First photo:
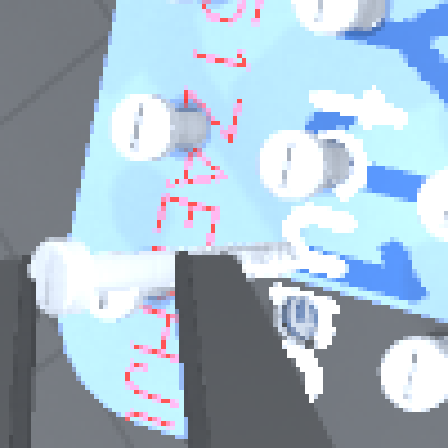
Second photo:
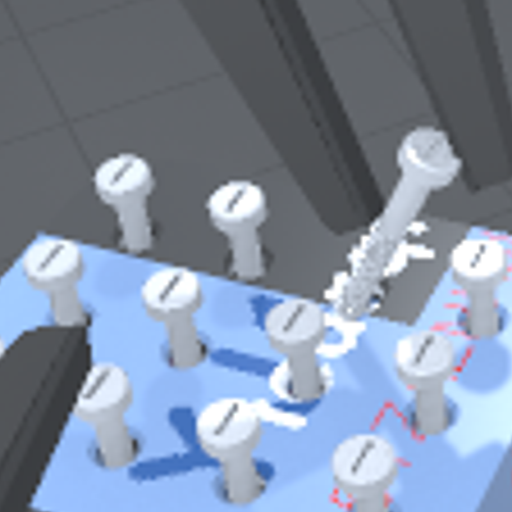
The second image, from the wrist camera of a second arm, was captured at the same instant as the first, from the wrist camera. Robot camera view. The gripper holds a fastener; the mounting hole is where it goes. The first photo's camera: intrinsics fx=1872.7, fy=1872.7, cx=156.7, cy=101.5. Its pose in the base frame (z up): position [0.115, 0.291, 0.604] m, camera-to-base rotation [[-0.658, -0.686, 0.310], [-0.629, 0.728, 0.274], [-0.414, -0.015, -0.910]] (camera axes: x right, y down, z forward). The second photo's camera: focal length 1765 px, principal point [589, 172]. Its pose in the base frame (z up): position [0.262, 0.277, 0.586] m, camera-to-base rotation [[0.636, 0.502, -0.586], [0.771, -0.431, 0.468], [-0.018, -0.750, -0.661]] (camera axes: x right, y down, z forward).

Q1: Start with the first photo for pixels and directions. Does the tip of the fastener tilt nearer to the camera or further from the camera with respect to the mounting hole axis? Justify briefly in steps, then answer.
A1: Tip at [287, 258]
20 mm back along its center line: [100, 273]
If it were straight, that would be at [193, 274]
The difference has a component of 101.1 px further from the camera
At about 11.98 px/mm, that's 101.1 / 11.98 = 8.4 mm
Its back end leans asin(8.4 / 20) = 25° that way, so its tip points nearer to the camera
Answer: Nearer

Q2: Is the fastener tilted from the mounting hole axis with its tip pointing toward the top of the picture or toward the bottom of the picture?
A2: Down
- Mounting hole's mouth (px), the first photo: [293, 319]
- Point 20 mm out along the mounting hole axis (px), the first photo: [201, 343]
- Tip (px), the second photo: [347, 310]
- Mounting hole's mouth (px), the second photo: [363, 289]
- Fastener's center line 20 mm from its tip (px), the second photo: [416, 183]
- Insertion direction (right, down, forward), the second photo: [0.02, 0.75, 0.66]
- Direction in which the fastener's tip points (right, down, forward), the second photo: [-0.41, 0.66, 0.63]
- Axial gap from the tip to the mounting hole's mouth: 2.2 mm
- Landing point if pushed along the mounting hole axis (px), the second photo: [349, 325]
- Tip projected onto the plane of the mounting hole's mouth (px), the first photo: [296, 256]

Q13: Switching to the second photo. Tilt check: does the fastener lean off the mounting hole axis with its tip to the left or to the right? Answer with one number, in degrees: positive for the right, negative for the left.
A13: -24
